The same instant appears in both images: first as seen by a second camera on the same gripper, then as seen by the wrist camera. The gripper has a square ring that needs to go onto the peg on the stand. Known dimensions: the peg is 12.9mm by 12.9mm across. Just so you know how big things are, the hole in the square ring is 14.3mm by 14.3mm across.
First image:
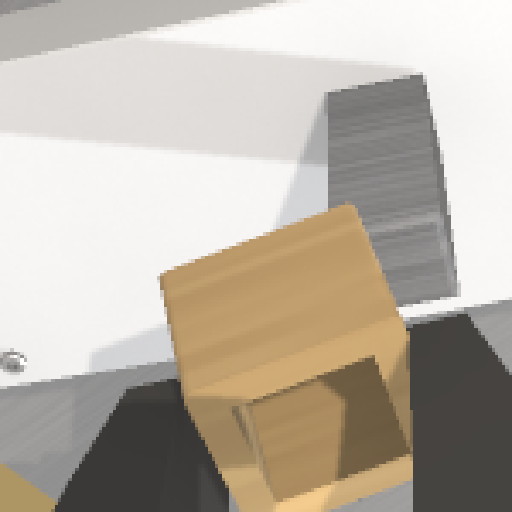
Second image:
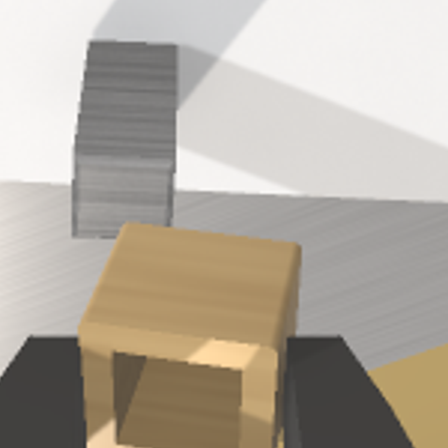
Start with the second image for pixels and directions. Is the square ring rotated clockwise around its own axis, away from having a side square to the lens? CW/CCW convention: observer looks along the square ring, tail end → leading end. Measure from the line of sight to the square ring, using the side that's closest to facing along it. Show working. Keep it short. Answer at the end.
Across its leading end, its midline runs from (124, 291) to (297, 313)
Square to the camera, that would run from (126, 276) to (294, 328)
So it's rolled about 13° counterclockwise
=> no
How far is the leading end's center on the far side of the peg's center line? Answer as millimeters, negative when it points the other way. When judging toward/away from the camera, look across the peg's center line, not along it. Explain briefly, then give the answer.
The second image: leading end at (210, 302), peg at (122, 202)
The first image: leading end at (285, 311), peg at (395, 268)
Let g be the gap along the axis, d the offset away from the second image's camera, and s the offset to the right in the second image
s ≈ 11.2 mm
In the second image it looks 11.4 mm out along the axis: 0.58 g + 0.81 d - 0.05 s = 11.4
In the first image it looks 3.7 mm out along the axis: 0.62 g - 0.77 d + 0.14 s = 3.7
Solving: g = 11.5 mm, d = 6.5 mm
=> 6.5
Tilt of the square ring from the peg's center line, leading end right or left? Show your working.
Leading end at (210, 302)
10 mm back along its center line: (193, 355)
If it were straight, that would be at (211, 358)
The difference has a component of 17.9 px left
At about 8.62 px/mm, that's 17.9 / 8.62 = 2.1 mm
Its tail end leans asin(2.1 / 10) = 12° that way, so its leading end points right
=> right
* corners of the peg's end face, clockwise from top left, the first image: (337, 240), (434, 221), (452, 296), (358, 313)
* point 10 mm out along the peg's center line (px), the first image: (400, 325)
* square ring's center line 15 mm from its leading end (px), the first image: (314, 403)
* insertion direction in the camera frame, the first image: [0.00, -0.54, 0.84]
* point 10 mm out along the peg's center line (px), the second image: (119, 251)
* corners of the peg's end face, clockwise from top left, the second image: (79, 164), (169, 168), (164, 240), (78, 235)
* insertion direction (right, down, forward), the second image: [0.00, -0.54, 0.84]
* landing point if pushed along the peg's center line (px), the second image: (208, 245)
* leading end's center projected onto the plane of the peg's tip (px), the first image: (286, 246)
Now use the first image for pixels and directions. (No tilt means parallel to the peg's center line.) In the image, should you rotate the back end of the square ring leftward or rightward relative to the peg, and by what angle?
Leftward, 12°
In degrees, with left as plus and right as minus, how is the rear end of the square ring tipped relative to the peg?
-12°
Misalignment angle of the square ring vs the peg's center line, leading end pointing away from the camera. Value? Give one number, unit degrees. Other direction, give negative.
2
